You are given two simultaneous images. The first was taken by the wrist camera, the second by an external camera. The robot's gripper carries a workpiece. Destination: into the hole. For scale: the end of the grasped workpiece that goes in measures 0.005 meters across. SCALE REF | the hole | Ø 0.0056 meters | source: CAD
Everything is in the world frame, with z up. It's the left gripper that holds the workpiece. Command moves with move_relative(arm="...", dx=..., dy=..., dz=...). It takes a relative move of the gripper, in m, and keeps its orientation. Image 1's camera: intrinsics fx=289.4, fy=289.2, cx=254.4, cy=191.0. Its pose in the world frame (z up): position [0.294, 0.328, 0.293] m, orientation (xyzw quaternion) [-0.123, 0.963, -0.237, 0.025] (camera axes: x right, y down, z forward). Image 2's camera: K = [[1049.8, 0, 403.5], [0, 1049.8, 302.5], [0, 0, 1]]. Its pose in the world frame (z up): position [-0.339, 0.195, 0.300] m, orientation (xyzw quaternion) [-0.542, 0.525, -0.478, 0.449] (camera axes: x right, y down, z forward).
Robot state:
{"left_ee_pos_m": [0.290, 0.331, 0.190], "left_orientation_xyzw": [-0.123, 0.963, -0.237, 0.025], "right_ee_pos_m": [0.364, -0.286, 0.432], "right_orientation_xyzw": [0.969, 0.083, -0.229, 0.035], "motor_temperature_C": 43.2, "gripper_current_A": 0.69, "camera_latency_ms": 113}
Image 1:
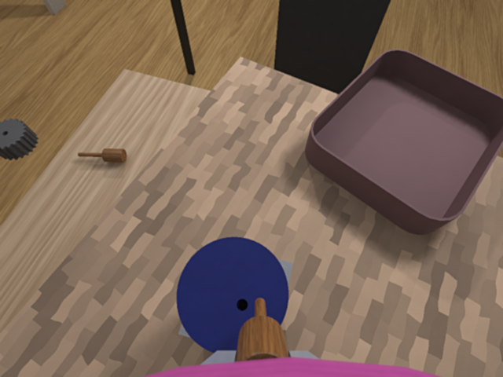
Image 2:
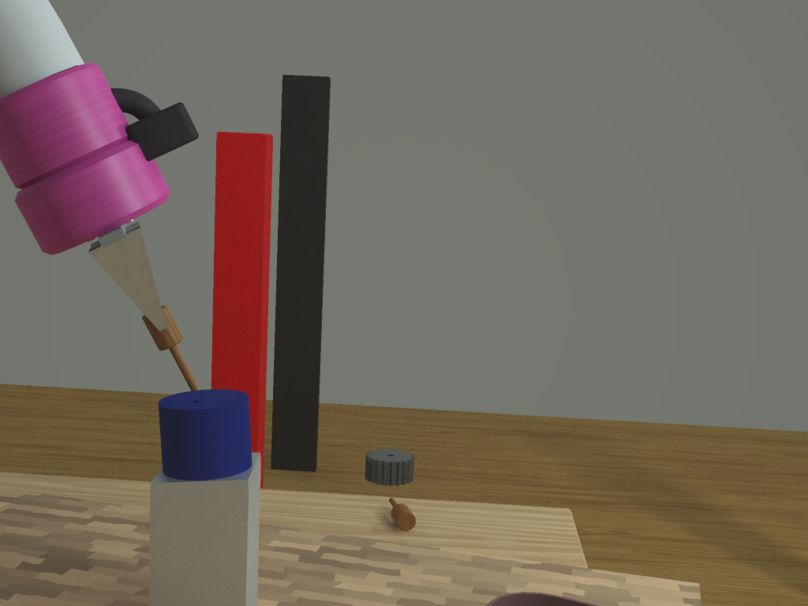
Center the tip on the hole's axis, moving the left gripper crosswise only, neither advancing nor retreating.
move_relative(arm="left", dx=0.008, dy=0.003, dz=0.000)
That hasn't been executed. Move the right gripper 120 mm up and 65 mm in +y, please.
move_relative(arm="right", dx=0.000, dy=0.065, dz=0.120)
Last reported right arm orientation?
[0.969, 0.083, -0.229, 0.035]
